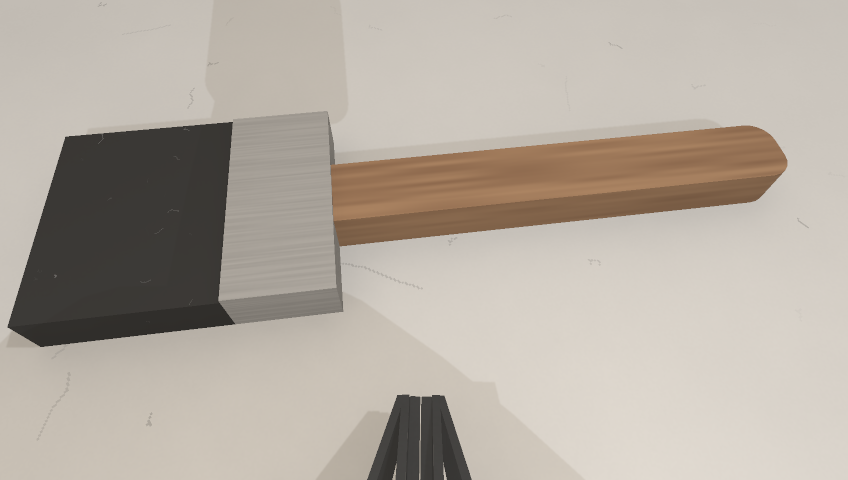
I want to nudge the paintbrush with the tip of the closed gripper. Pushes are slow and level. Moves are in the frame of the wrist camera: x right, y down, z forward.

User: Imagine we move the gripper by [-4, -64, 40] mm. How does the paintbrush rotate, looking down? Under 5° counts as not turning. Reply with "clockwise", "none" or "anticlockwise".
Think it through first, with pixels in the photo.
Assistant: The push goes from [420, 410] to [407, 138].
In the photo, it goes mostly up.
The center of mass is at [339, 204]. Projected to the push's height, it's at [338, 199].
The push's line passes right of the center of mass.
Pushing up, right of the center of mass, turns it counterclockwise.
Answer: anticlockwise
